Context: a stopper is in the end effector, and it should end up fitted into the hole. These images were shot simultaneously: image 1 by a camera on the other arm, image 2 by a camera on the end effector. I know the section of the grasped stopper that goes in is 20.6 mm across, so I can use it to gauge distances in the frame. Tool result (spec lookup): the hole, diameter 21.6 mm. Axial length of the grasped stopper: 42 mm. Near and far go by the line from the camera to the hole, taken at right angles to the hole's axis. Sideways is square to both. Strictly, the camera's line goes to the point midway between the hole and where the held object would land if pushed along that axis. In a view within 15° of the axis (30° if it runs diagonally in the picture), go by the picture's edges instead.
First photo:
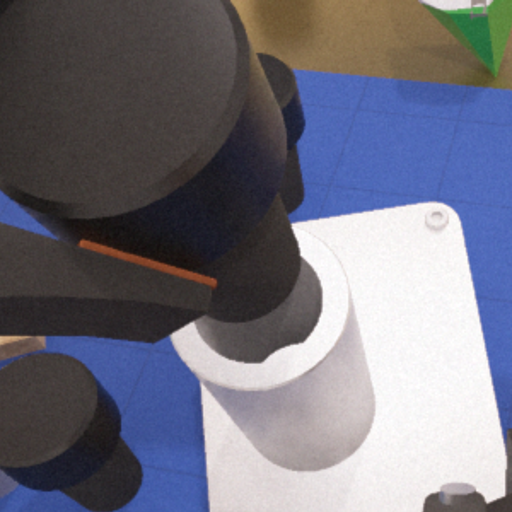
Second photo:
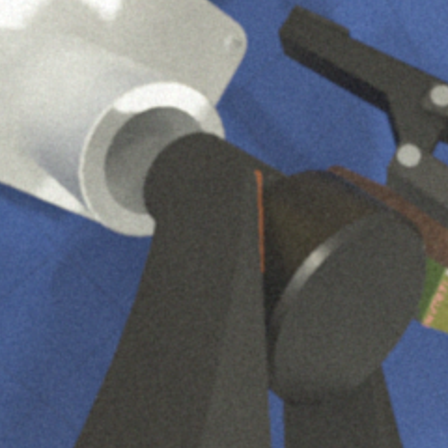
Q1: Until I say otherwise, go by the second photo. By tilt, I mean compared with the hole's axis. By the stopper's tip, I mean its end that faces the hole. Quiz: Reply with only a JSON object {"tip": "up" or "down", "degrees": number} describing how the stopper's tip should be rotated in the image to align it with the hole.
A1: {"tip": "down", "degrees": 4}
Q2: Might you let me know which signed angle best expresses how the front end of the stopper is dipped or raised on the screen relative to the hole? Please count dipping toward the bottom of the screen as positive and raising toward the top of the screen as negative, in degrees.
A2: -4°
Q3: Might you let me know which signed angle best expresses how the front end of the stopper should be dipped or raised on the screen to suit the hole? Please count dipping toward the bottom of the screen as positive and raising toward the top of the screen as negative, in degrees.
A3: +4°
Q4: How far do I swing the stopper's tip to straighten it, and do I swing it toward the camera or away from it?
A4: 4°, away from the camera
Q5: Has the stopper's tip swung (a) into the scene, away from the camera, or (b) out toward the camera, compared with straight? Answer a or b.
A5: b
